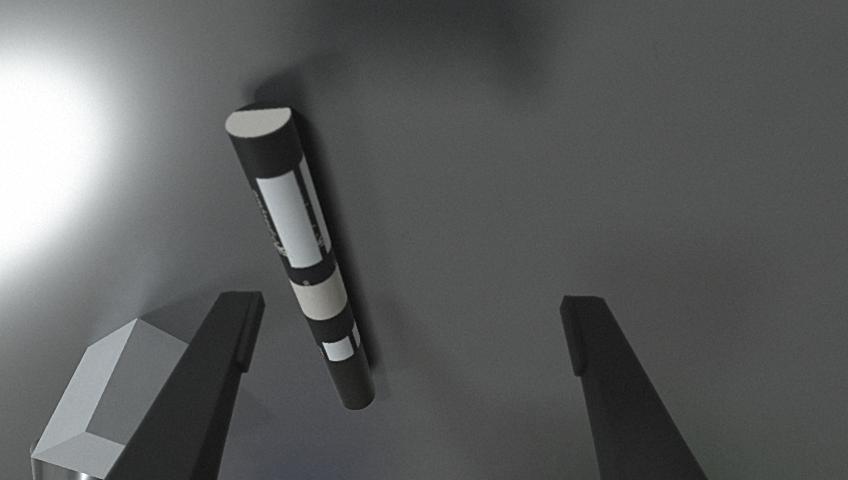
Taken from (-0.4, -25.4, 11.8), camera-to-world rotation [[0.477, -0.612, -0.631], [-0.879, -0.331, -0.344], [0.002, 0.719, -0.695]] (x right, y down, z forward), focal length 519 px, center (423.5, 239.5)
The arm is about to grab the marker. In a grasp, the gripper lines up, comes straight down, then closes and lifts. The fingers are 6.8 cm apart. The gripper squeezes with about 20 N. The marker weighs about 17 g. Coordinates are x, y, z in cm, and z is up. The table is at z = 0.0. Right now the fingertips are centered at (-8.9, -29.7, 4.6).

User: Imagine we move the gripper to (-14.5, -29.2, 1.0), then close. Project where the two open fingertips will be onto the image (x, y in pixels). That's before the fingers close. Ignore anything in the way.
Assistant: (223, 300) and (422, 302)

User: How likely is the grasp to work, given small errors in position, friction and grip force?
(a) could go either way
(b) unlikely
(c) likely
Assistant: a

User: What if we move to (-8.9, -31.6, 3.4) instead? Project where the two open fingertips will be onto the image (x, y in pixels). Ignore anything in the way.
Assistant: (346, 282) and (610, 285)

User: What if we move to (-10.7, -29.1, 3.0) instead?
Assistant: (235, 282) and (489, 285)

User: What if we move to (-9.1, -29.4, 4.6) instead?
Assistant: (248, 300) and (543, 304)

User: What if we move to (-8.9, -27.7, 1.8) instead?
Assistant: (206, 185) and (476, 190)

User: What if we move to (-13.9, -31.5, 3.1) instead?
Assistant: (283, 362) and (494, 364)

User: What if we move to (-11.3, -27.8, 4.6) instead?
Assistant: (157, 327) and (436, 331)

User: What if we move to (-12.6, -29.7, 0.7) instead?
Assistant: (256, 265) and (465, 268)
